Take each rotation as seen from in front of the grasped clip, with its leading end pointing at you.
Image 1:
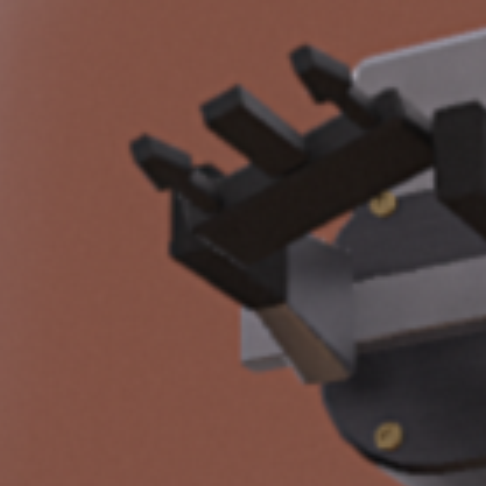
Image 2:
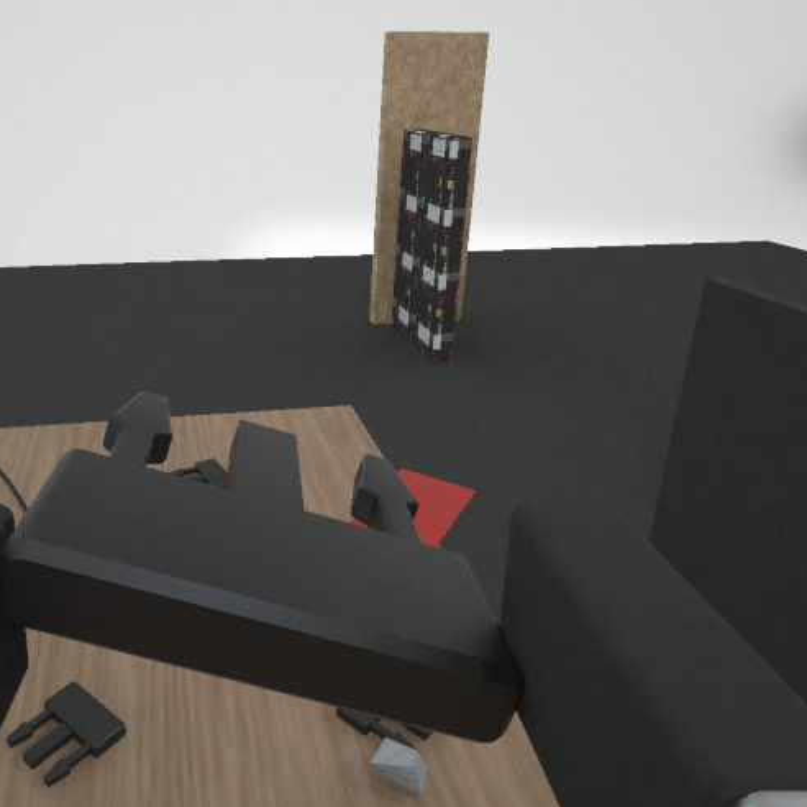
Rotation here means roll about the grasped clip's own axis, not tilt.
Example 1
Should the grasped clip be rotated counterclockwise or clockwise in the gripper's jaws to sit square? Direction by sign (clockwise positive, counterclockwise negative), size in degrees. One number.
+17

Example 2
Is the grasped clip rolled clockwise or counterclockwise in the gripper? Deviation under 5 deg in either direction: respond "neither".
counterclockwise
